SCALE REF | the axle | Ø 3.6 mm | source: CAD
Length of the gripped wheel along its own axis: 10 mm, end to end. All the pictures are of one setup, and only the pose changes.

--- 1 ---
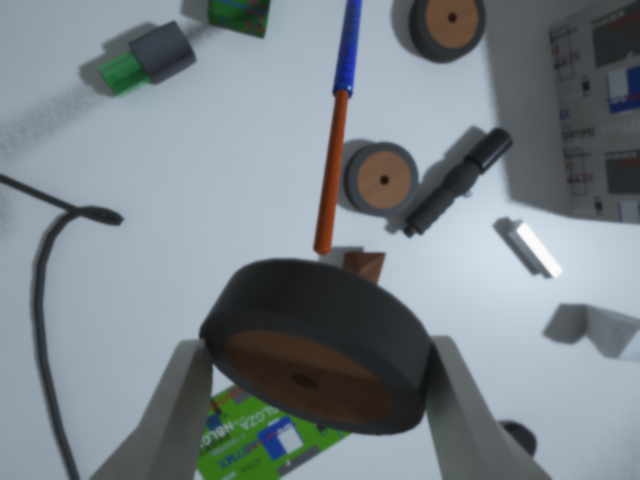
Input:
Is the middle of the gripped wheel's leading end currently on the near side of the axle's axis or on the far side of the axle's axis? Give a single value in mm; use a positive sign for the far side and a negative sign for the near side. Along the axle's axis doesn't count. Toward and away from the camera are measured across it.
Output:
1

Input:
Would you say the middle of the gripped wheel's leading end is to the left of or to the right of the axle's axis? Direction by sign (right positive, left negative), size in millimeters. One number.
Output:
2

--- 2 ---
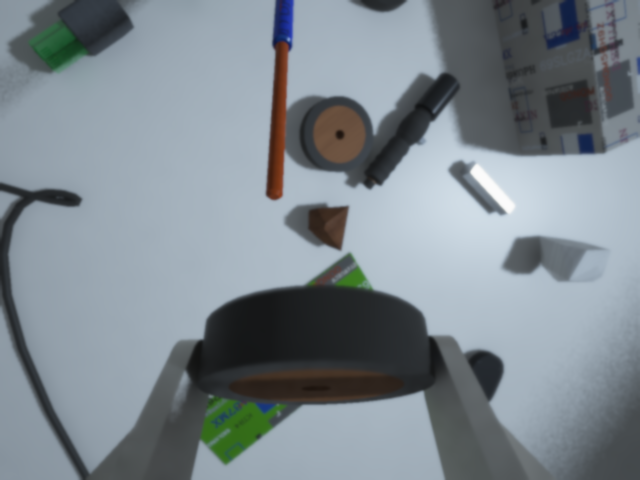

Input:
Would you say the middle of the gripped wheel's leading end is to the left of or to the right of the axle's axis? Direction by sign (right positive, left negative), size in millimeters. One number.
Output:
8
